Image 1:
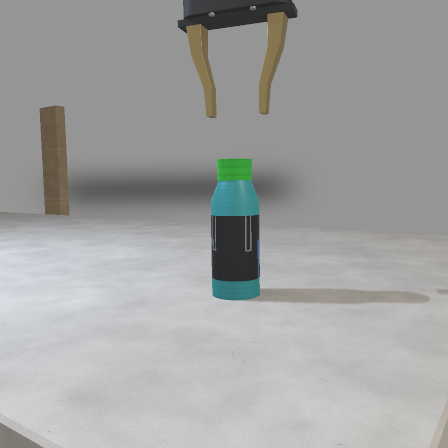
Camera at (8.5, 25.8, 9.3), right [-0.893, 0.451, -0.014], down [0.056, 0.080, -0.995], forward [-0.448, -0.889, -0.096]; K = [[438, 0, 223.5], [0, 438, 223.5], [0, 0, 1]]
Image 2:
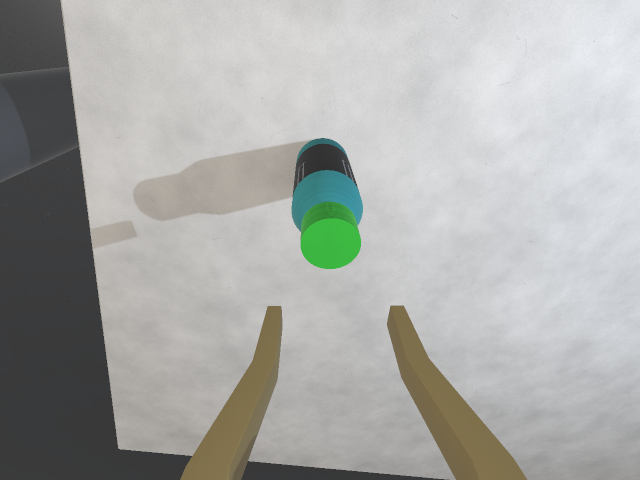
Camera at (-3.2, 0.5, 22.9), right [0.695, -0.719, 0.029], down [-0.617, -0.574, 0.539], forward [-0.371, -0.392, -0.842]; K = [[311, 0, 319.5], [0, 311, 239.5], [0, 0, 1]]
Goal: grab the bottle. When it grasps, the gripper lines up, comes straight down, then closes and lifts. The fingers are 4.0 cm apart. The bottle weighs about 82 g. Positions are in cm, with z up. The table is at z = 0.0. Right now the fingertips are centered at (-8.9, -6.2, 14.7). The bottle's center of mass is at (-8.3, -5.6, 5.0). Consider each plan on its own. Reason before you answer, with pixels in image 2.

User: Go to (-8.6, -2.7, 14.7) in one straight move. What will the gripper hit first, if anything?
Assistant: Path of the gripper's tip: (335, 315) to (269, 259)
Height above the table: 14.7 cm to 14.7 cm
Nothing is in the way.
Answer: Nothing

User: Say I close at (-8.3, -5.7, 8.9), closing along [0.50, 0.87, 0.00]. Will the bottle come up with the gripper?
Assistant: Open fingertips: (318, 188) and (338, 253)
Their height above the table: 8.9 cm
Way in: clear.
The fingers overlap it by 2.2 cm from their tips.
Width at the pads: 2.9 cm
Once gripped, the pads press on it about 20° from head-on.
Weight: about 82 g
Center of mass: (325, 191), 0.1 cm horizontally from the middle of where it's gripped
The pads can hold that.
Answer: Yes.
